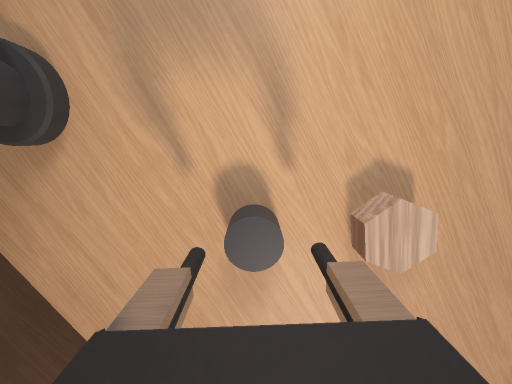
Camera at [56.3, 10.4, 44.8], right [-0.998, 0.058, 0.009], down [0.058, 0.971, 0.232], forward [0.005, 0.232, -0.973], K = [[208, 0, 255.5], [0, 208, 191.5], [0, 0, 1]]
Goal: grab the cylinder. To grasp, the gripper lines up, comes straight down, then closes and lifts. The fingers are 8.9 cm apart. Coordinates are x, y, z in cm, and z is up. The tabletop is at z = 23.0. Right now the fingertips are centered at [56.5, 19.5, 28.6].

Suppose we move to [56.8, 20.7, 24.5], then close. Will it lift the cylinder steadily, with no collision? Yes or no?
Yes

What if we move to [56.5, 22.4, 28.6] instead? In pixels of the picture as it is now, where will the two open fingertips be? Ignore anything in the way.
[209, 282] and [310, 278]

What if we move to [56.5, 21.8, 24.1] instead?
[217, 250] and [299, 247]

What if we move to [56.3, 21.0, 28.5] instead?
[210, 267] and [311, 263]

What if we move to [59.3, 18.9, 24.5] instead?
[187, 228] and [272, 225]

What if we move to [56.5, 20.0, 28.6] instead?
[206, 258] and [310, 254]

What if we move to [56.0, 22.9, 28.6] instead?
[215, 287] and [314, 283]

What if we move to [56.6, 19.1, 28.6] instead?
[204, 249] and [308, 245]

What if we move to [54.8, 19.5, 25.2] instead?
[230, 234] and [317, 230]
